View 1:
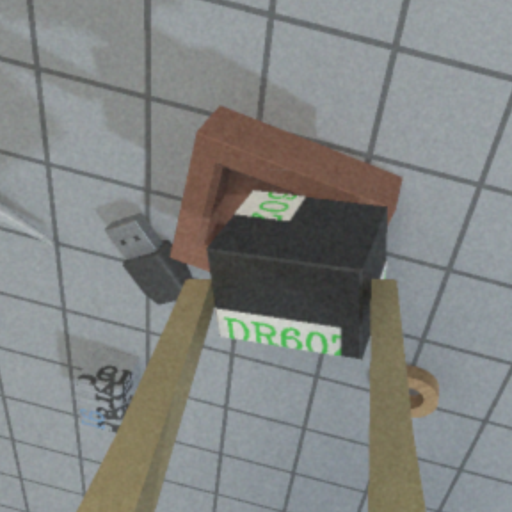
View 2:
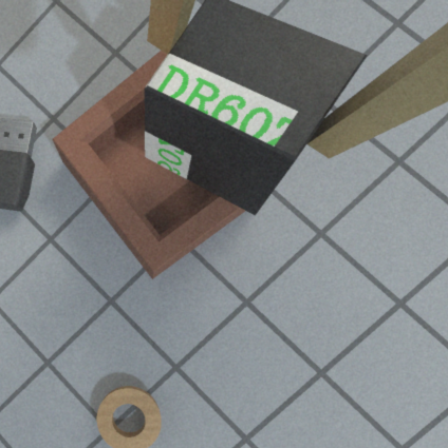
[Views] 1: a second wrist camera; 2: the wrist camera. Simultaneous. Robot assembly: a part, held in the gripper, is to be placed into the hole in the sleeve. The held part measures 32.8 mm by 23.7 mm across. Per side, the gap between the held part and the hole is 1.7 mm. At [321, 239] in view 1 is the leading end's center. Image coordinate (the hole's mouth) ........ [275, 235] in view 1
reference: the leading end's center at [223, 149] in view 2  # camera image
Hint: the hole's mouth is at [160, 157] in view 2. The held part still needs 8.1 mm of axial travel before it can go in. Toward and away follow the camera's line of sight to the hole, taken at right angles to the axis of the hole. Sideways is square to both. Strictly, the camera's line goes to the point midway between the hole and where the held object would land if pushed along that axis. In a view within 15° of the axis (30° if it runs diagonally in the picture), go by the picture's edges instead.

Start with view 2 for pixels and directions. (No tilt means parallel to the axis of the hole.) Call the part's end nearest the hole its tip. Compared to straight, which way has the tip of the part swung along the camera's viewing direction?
Toward the camera

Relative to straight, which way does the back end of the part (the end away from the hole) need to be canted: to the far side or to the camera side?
Camera side

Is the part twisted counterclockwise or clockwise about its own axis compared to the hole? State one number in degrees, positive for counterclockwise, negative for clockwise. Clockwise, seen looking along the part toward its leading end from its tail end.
20

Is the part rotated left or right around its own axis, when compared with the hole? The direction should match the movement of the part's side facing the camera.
right

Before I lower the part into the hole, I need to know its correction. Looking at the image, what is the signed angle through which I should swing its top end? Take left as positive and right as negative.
-2°

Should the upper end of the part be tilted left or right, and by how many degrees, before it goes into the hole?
Right, 2 degrees
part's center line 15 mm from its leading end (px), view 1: [302, 275]
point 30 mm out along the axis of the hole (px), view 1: [237, 314]
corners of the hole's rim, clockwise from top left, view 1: [220, 170], [355, 222], [324, 294], [201, 248]
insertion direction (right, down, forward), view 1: [0.15, -0.54, 0.83]
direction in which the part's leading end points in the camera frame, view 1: [0.21, -0.48, 0.85]
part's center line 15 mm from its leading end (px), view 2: [236, 110]
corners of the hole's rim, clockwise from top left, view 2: [87, 141], [161, 81], [239, 174], [160, 233]
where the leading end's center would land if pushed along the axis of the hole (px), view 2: [216, 163]
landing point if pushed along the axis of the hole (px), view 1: [328, 220]

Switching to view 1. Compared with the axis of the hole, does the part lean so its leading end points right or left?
right

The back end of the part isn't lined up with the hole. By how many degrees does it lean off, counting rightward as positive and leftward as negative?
-5°
